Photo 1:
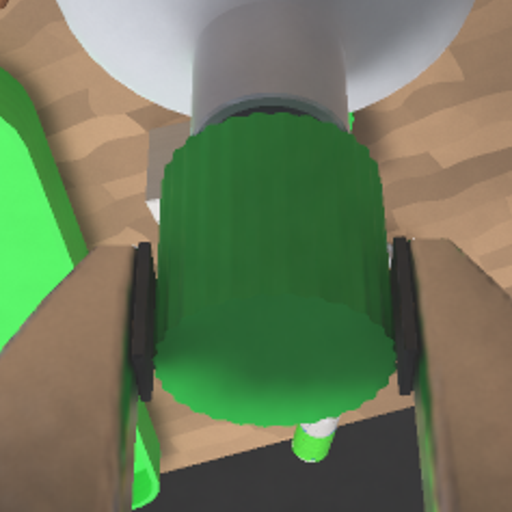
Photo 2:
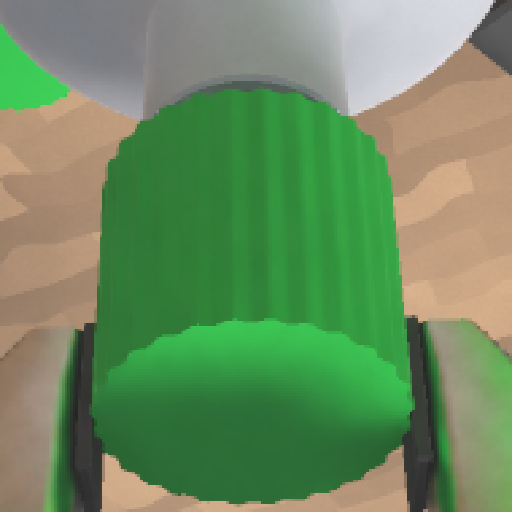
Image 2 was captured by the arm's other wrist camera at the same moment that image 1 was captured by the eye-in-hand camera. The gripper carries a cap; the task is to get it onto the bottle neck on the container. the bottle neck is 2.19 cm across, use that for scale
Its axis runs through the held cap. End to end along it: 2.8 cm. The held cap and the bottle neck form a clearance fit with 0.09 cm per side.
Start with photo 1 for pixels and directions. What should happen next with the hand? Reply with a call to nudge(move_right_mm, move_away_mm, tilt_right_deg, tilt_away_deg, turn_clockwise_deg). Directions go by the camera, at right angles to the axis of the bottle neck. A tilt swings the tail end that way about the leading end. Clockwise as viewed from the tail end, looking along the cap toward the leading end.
nudge(0.0, -0.6, 0, 0, 0)
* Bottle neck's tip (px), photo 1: (270, 152)
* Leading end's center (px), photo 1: (271, 189)
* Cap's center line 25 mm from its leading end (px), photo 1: (274, 345)
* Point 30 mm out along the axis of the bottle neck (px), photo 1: (274, 335)
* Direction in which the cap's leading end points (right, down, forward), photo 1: [-0.02, -0.80, 0.60]
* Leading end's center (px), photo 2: (247, 194)
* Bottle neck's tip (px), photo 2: (246, 155)
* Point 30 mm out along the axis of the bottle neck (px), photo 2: (251, 388)
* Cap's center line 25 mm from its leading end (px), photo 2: (251, 394)
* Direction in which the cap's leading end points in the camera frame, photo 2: [-0.02, -0.80, 0.60]
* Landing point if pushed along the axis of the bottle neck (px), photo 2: (246, 151)
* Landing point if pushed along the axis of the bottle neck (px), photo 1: (270, 155)
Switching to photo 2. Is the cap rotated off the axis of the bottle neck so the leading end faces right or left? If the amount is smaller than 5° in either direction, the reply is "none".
none
